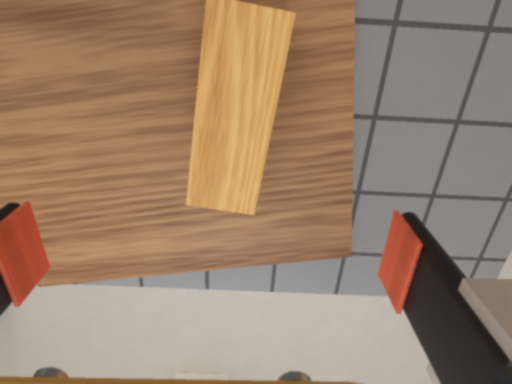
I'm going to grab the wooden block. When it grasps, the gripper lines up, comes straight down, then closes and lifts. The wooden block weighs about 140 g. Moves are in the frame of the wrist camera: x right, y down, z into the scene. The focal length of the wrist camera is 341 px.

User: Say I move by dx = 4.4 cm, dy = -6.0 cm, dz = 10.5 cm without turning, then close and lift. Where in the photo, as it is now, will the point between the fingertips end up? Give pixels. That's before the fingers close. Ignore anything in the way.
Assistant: (308, 115)

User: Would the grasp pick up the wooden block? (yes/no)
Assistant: no

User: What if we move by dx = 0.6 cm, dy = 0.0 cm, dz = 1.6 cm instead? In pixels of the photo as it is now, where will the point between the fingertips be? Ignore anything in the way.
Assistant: (238, 233)

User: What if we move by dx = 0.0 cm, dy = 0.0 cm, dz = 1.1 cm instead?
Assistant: (218, 235)
